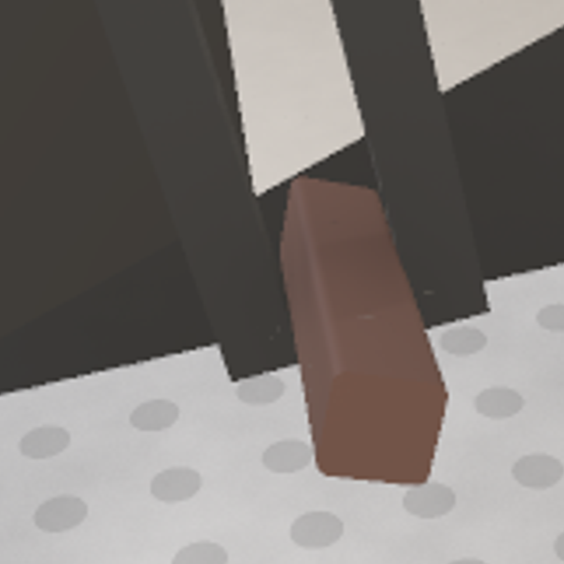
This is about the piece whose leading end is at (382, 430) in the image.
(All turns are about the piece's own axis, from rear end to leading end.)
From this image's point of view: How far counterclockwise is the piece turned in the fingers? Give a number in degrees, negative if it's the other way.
-26

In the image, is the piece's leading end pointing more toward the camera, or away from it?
toward

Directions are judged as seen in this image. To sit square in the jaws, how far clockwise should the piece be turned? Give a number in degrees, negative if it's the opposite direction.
-26
